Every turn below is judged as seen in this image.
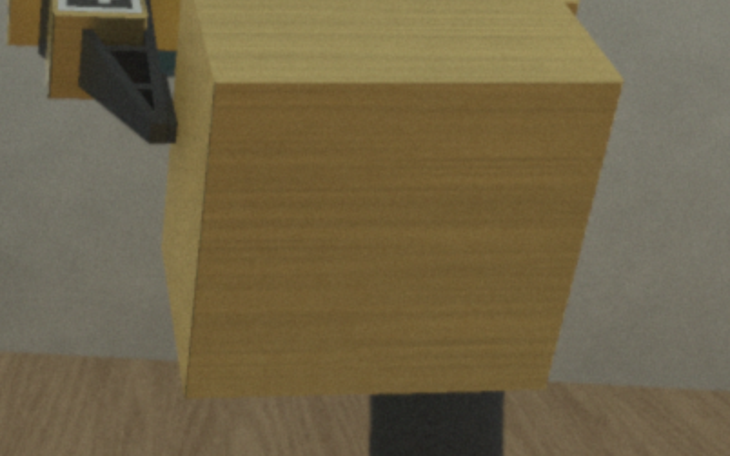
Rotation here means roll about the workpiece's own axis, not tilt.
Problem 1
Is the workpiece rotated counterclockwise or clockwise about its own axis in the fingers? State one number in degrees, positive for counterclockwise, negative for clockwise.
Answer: 2
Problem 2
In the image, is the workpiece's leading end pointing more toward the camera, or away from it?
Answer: toward
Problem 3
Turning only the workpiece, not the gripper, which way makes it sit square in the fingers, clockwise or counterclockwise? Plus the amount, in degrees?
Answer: clockwise, 2 degrees
